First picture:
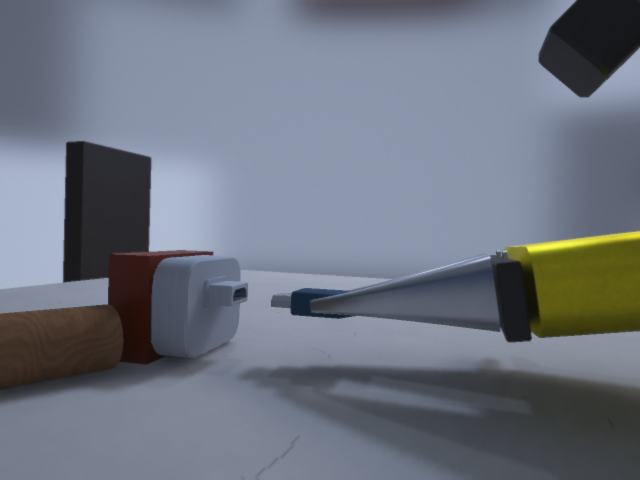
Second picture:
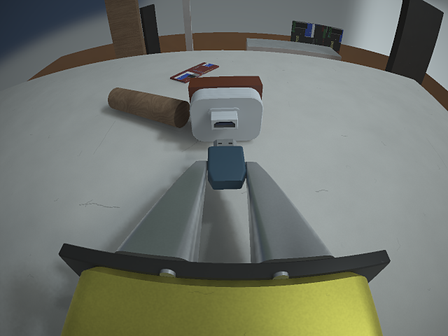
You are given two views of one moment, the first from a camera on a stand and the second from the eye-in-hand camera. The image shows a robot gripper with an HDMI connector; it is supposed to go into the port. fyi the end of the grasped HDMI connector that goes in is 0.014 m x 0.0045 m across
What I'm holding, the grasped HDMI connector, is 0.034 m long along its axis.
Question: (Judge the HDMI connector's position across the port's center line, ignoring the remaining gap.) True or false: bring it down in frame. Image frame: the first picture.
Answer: False
